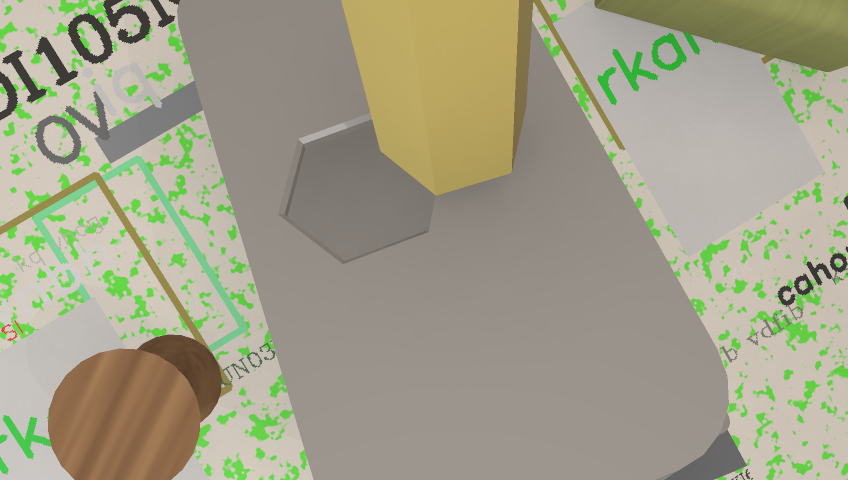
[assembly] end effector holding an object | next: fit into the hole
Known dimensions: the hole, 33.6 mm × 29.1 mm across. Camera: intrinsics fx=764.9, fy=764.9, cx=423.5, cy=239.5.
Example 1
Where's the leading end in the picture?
[453, 129]
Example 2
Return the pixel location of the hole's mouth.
[361, 183]
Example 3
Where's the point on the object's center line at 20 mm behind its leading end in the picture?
[448, 68]
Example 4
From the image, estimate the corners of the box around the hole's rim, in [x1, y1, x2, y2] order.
[285, 118, 436, 255]
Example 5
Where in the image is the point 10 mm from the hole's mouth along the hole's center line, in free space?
[352, 158]
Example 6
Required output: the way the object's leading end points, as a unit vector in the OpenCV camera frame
[0.08, 0.41, 0.91]
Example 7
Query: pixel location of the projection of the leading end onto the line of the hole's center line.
[358, 174]
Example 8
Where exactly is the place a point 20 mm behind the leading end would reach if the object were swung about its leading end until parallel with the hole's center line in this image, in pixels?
[448, 68]
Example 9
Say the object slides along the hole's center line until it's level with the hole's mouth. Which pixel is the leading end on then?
[454, 139]
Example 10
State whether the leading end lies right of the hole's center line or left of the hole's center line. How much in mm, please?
21 mm right
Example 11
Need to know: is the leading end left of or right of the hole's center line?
right
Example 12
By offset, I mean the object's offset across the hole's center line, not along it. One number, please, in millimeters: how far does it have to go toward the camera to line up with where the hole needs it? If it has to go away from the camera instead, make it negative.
+6 mm
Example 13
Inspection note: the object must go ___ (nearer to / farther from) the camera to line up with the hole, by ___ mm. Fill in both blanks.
Nearer to, 6 mm
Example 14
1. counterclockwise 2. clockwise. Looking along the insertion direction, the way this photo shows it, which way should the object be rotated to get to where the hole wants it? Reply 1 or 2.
1
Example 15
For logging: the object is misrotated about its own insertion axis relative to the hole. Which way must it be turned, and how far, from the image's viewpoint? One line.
counterclockwise 4.1 degrees
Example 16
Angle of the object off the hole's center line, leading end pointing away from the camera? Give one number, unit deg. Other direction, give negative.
0.0
